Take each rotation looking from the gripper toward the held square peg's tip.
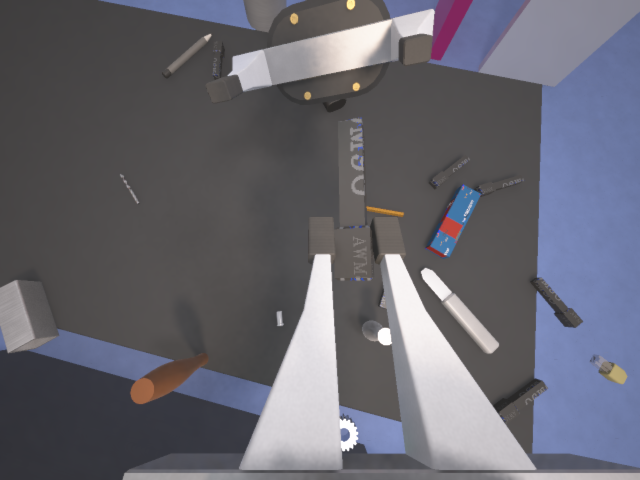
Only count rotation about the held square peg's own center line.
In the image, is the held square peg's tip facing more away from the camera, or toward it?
away
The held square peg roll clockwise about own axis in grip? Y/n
no
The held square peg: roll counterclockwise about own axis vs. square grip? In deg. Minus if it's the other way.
18
